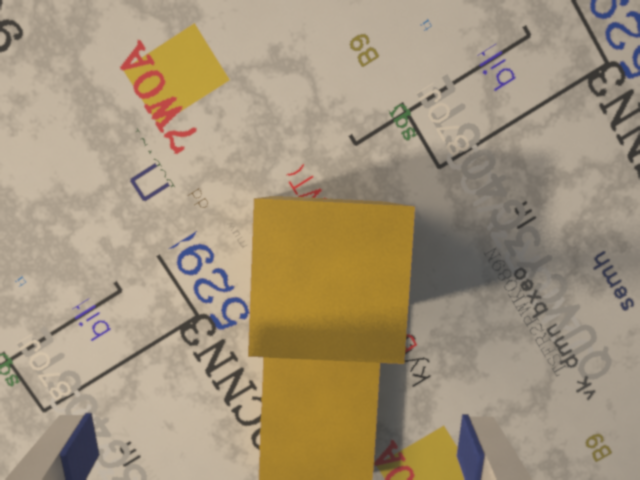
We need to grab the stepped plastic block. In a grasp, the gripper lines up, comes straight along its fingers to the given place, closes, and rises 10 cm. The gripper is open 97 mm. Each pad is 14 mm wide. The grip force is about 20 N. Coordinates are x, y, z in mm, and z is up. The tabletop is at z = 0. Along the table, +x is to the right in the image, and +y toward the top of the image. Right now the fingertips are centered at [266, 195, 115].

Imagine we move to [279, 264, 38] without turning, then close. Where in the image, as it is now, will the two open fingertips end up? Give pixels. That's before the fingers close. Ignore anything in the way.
[204, 177] and [443, 179]

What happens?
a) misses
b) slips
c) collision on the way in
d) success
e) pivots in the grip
d

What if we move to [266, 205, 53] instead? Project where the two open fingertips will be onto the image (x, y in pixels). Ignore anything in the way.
[165, 331] and [414, 332]

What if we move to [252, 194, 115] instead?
[44, 435] and [406, 437]

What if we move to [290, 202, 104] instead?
[194, 389] and [529, 390]

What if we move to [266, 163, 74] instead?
[151, 462] and [423, 463]

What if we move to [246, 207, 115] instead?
[18, 389] and [384, 391]

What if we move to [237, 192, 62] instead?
[81, 372] and [341, 373]

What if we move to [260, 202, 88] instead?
[112, 370] and [415, 372]
